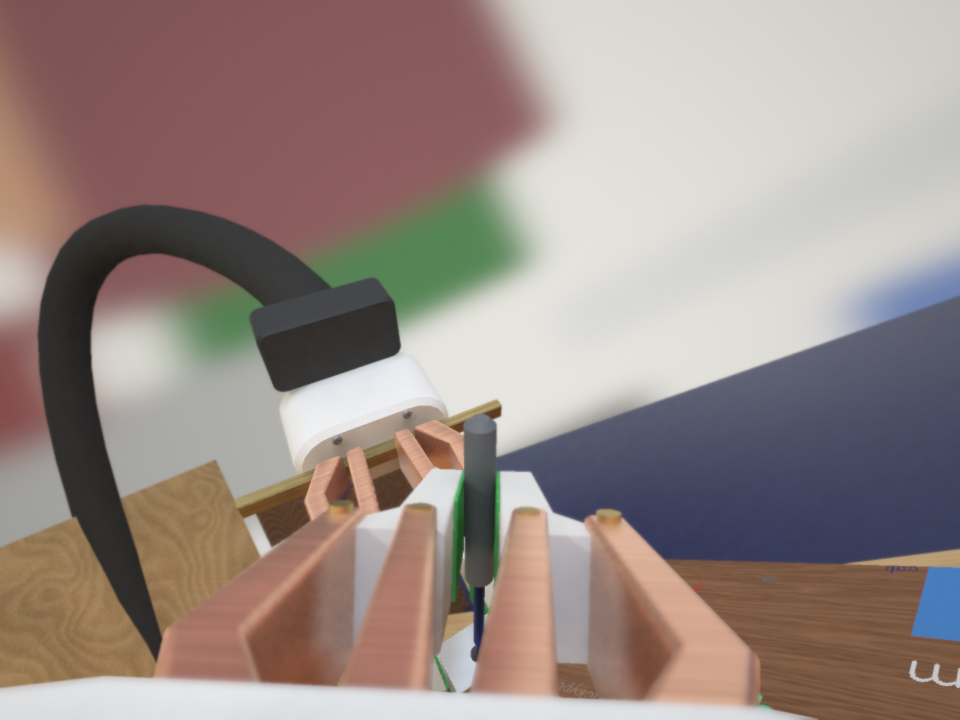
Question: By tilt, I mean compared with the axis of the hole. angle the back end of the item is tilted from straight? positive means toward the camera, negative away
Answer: -21°
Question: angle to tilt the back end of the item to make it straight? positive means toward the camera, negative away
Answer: +21°
